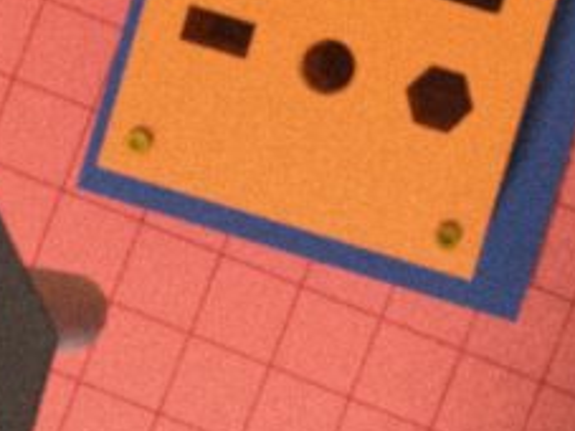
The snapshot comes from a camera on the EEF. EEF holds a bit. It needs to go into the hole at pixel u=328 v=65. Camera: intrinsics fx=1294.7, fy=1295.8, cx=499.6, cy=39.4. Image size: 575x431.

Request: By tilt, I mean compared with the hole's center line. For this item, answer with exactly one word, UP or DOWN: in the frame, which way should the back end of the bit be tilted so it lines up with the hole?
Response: DOWN
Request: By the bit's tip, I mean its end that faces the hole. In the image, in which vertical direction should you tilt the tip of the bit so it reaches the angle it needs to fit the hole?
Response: Up
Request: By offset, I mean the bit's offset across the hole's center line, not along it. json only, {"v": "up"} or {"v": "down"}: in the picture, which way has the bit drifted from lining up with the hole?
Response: {"v": "down"}
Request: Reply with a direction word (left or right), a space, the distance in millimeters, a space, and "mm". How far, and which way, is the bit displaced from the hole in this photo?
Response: left 17.0 mm
